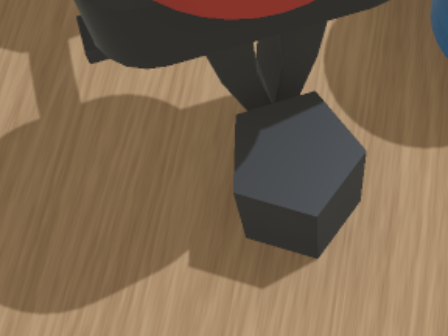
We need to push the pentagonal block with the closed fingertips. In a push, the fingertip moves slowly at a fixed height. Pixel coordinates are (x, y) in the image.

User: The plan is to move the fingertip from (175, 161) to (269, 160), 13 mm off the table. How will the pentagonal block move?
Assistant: It slides, and turns clockwise by about 20° (seen from above).
